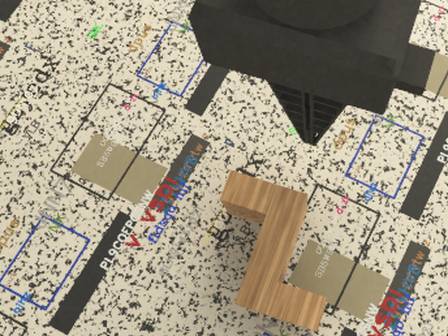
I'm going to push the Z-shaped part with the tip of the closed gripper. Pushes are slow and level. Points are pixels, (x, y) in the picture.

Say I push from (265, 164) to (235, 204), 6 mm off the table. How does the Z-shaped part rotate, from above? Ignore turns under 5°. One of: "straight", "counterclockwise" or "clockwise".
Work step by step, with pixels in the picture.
In the picture, it goes mostly down.
The center of mass is at (274, 252).
The push's line passes left of the center of mass.
Pushing down, left of the center of mass, turns it counterclockwise.
Answer: counterclockwise
